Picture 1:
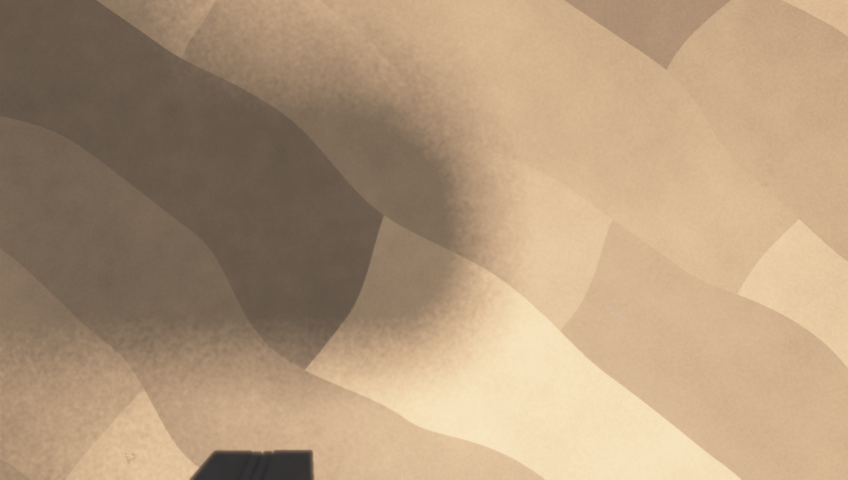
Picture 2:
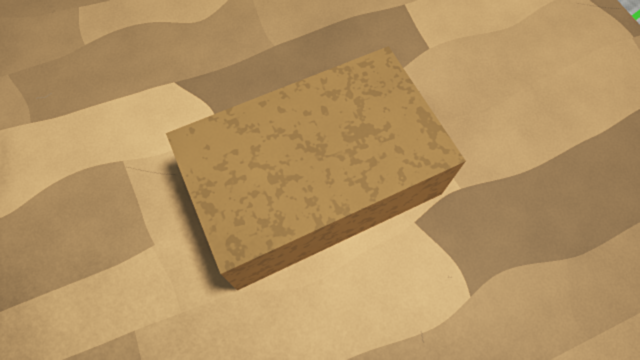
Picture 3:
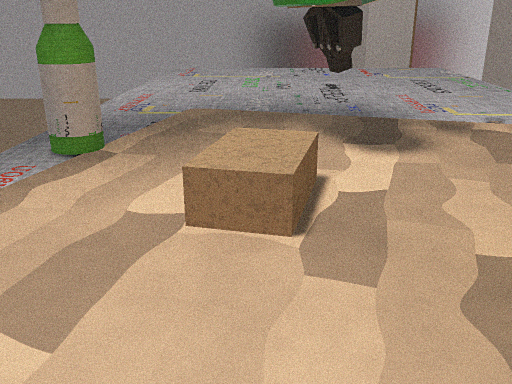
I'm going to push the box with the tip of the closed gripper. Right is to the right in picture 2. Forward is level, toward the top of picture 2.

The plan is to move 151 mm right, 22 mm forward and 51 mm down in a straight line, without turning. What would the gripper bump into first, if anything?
The box
